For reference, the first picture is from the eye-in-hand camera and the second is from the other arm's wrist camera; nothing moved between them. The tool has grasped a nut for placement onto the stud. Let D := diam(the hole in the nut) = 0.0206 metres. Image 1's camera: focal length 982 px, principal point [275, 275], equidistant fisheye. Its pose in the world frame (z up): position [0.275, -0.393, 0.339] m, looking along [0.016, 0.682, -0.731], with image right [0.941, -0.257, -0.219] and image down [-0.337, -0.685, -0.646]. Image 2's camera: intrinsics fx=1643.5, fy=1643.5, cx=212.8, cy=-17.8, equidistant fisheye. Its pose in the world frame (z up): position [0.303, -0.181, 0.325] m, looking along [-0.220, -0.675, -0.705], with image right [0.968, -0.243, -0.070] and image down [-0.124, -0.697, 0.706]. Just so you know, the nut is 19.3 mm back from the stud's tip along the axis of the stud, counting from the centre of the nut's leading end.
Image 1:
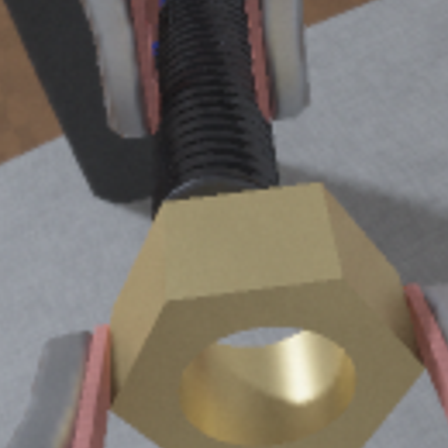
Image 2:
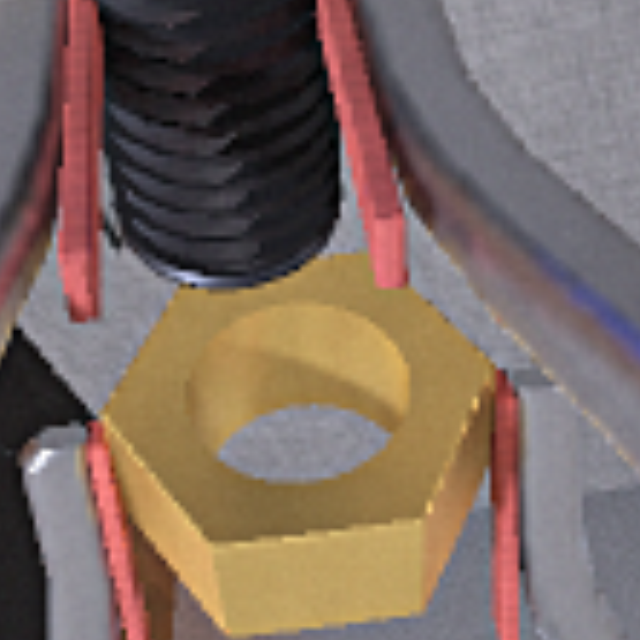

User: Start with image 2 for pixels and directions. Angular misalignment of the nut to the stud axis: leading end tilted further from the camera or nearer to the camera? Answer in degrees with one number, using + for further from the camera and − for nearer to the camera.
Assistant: 1

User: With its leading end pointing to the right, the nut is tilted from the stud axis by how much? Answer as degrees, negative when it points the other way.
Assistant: -1

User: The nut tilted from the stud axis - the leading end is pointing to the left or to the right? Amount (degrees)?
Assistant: Left, 1 degree

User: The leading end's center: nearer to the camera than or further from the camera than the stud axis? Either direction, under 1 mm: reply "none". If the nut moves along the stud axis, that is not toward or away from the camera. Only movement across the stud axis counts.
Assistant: Nearer

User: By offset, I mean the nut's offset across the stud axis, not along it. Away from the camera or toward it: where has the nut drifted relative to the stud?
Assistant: Toward it
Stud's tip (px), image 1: [219, 232]
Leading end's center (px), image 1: [254, 290]
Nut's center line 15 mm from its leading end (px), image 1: [266, 377]
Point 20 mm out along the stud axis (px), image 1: [225, 331]
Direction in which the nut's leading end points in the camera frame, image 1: [-0.10, -0.67, 0.74]
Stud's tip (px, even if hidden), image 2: [229, 207]
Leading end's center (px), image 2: [297, 389]
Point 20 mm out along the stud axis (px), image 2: [244, 346]
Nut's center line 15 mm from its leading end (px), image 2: [306, 477]
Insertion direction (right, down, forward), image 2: [-0.08, -0.76, -0.65]
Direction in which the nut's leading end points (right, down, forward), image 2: [-0.10, -0.77, -0.63]
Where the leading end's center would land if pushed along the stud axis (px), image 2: [288, 255]
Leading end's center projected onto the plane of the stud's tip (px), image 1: [245, 196]

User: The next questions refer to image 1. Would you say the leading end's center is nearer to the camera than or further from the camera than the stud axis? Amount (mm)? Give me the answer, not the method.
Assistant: Nearer, 6.3 mm
